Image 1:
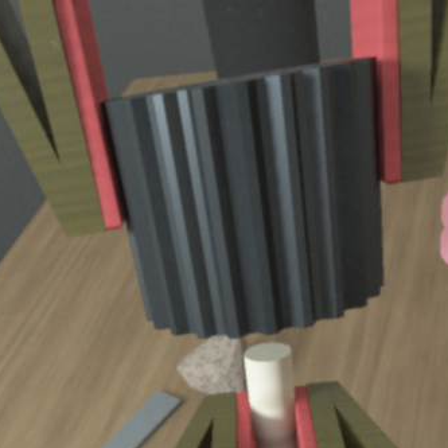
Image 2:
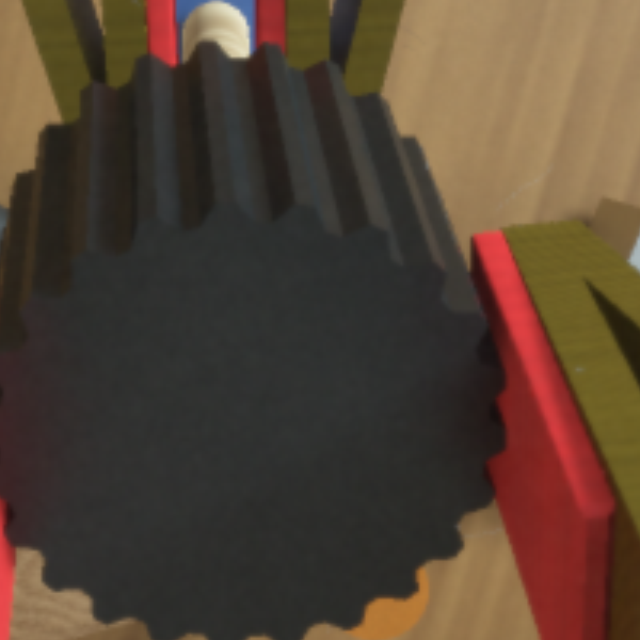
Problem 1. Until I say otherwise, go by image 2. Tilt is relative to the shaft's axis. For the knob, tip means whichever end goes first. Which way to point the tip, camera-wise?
Away from the camera.
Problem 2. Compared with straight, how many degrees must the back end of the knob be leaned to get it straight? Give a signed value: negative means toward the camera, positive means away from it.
-3°
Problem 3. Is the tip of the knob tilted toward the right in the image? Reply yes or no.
no
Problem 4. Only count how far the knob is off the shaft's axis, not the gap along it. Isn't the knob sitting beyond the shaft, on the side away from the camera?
No
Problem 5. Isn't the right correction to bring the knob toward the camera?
No
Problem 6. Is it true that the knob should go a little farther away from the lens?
Yes
